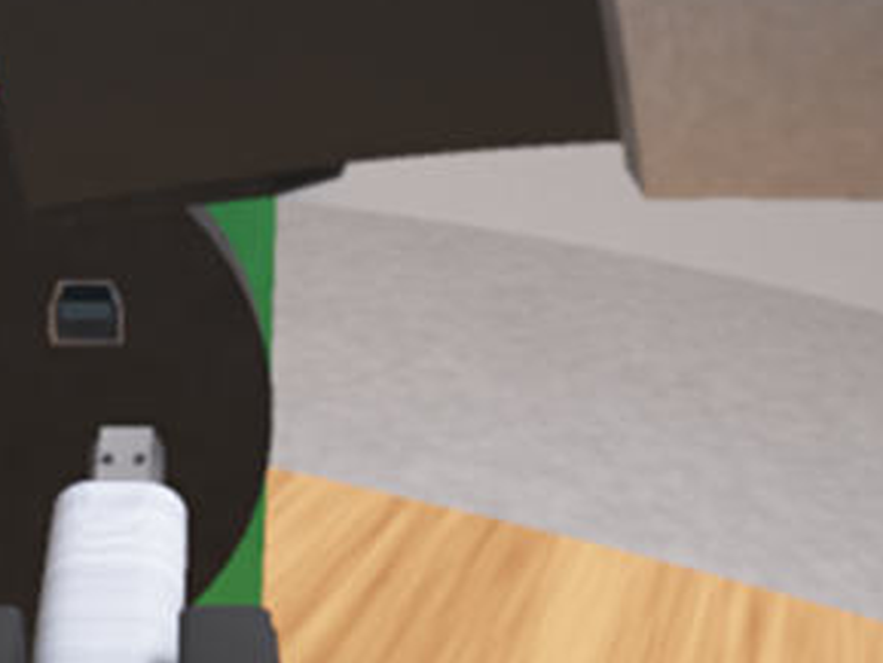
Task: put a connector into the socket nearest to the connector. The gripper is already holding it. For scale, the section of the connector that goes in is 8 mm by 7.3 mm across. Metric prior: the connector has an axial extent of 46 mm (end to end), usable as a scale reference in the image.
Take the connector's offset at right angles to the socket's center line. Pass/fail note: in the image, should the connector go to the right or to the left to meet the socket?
To the left
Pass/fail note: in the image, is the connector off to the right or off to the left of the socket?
Off to the right
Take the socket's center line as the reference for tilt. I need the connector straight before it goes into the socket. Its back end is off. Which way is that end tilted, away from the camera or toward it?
Away from the camera.
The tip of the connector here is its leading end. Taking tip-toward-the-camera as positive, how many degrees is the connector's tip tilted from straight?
17 degrees
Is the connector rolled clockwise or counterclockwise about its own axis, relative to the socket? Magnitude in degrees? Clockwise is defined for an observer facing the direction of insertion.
0°
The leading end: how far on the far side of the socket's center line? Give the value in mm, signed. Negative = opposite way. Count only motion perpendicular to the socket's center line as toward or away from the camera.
9.0
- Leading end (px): (128, 450)
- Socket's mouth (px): (86, 312)
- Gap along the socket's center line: 21.3 mm
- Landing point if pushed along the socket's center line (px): (134, 386)
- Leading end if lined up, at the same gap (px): (72, 367)
